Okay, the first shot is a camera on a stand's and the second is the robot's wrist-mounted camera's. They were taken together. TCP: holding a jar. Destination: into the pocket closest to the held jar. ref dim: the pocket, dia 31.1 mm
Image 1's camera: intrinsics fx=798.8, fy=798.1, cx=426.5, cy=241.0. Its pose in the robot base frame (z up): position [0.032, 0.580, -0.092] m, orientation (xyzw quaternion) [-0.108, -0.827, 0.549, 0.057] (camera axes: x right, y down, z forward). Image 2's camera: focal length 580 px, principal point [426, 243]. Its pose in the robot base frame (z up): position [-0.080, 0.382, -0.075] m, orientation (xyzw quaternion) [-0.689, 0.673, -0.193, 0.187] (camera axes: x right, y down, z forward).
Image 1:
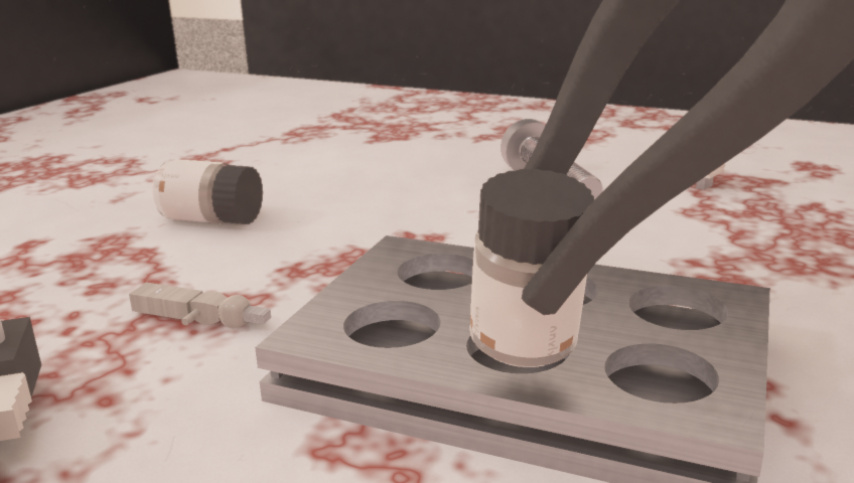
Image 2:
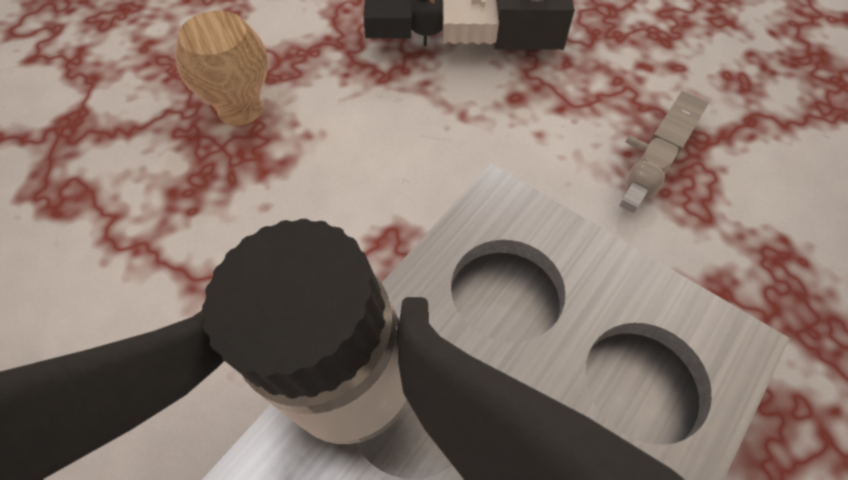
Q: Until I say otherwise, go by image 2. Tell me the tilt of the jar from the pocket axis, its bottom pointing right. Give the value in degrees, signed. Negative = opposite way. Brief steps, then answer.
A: Bottom at [352, 378]
30 mm back along its center line: [313, 327]
If it were straight, that would be at [337, 326]
The difference has a component of 24.1 px left
At about 5.52 px/mm, that's 24.1 / 5.52 = 4.4 mm
Its back end leans asin(4.4 / 30) = 8° that way, so its bottom points right
So: 8

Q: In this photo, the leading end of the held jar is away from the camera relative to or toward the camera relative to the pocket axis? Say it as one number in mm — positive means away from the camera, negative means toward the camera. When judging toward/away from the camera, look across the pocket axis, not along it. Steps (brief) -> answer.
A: Image 2: bottom at [352, 378], pocket at [413, 410]
Image 1: bottom at [522, 337], pocket at [518, 345]
Let g be the gap along the axis, d the offset away from image 2's camera, and s the offset to the right in image 2
s ≈ -12.7 mm
In image 2 it looks 7.2 mm out along the axis: 0.26 g + 0.95 d + 0.16 s = 7.2
In image 1 it looks 2.4 mm out along the axis: 0.86 g - 0.27 d + 0.42 s = 2.4
Solving: g = 11.1 mm, d = 6.7 mm
So: 6.7
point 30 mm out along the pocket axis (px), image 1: [520, 254]
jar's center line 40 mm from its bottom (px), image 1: [535, 211]
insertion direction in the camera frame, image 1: [0.02, 0.92, 0.39]
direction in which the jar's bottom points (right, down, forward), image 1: [-0.02, 0.86, 0.52]
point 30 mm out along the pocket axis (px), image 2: [412, 369]
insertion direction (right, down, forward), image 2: [-0.02, 0.52, 0.86]
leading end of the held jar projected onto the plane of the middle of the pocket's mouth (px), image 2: [357, 393]
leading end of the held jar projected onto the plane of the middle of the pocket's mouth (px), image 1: [522, 371]
